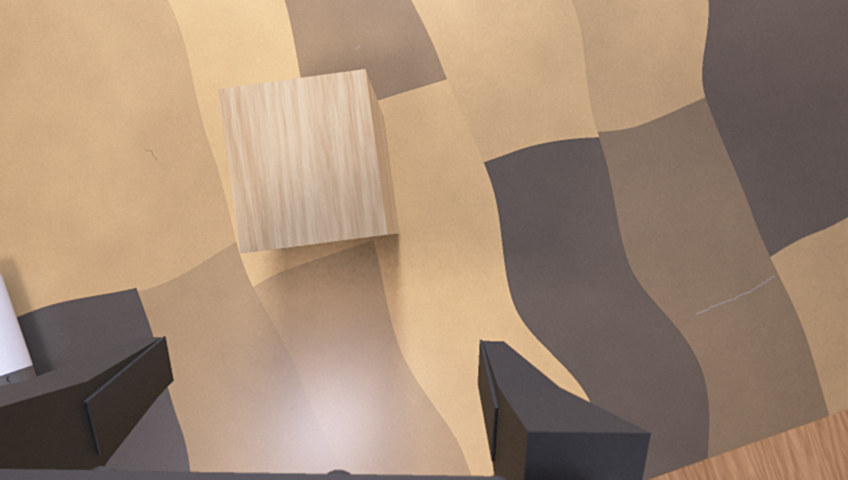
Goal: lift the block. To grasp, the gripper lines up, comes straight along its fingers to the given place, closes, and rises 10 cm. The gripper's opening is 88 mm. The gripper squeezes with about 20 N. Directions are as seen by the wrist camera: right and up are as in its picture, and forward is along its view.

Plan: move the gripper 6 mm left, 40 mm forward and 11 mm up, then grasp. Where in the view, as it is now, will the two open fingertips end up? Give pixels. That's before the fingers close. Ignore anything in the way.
(217, 299) and (449, 302)

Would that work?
No

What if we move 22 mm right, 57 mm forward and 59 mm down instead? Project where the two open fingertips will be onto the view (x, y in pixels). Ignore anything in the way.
(304, 460) and (514, 463)
